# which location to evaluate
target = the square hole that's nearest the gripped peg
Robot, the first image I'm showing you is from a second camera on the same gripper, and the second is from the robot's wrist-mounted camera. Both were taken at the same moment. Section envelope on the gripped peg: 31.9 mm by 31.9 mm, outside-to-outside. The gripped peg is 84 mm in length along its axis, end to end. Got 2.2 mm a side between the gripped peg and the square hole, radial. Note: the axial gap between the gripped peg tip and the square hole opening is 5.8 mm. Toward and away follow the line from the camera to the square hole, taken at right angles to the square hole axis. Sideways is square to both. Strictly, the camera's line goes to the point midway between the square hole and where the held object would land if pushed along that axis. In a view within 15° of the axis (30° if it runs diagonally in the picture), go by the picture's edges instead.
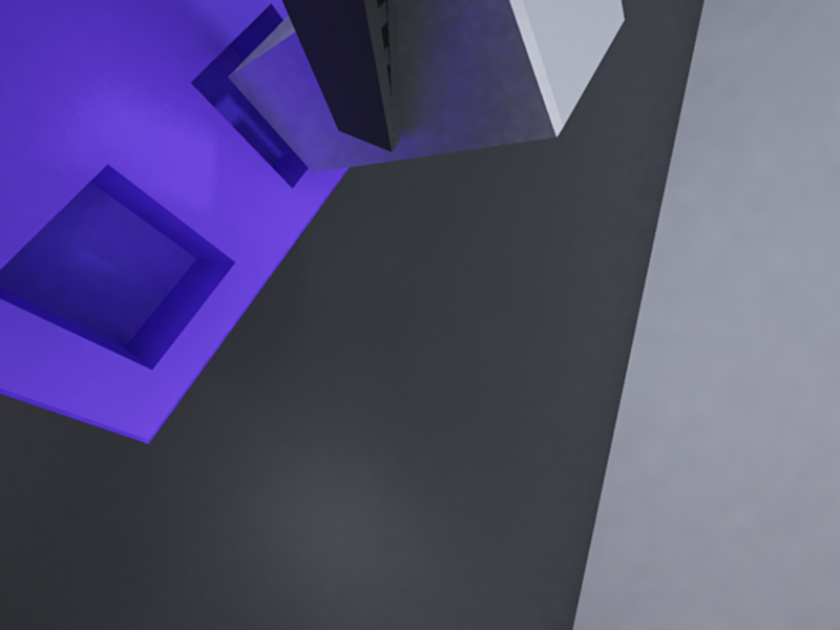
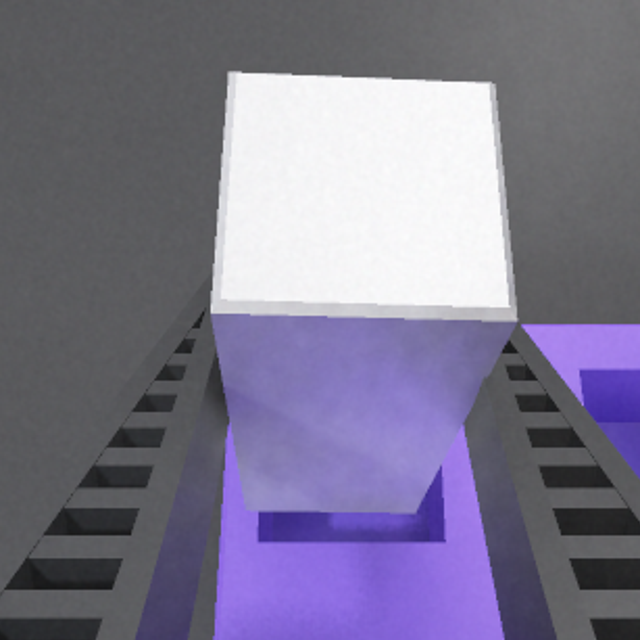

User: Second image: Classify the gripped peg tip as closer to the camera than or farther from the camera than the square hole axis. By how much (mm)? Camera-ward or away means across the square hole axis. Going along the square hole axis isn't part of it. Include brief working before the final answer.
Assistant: The second image: leading end at (331, 432), square hole at (351, 452)
The first image: leading end at (304, 93), square hole at (282, 100)
Let g be the gap along the axis, d the offset away from the second image's camera, and s the offset to the right in the second image
s ≈ -3.9 mm
In the second image it looks 3.7 mm out along the axis: 0.31 g + 0.95 d + 0.03 s = 3.7
In the first image it looks 6.9 mm out along the axis: 0.55 g + 0.25 d - 0.8 s = 6.9
Solving: g = 5.9 mm, d = 2.1 mm
So: Farther, 2.1 mm
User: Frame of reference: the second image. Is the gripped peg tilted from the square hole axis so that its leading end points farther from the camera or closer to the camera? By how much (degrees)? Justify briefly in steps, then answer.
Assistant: Leading end at (331, 432)
50 mm back along its center line: (346, 319)
If it were straight, that would be at (325, 318)
The difference has a component of 1.9 px closer to the camera
At about 6.16 px/mm, that's 1.9 / 6.16 = 0.3 mm
Its rear end leans asin(0.3 / 50) = 0° that way
So: 0°
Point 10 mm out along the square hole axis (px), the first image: (299, 92)
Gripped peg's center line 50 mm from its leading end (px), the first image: (420, 43)
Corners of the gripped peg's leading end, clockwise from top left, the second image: (258, 361), (404, 365), (408, 509), (251, 506)
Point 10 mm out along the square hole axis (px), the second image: (351, 435)
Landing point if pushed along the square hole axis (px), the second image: (331, 442)
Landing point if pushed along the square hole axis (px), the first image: (294, 98)
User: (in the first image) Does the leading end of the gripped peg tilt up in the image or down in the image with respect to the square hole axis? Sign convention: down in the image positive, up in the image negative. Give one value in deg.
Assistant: -1
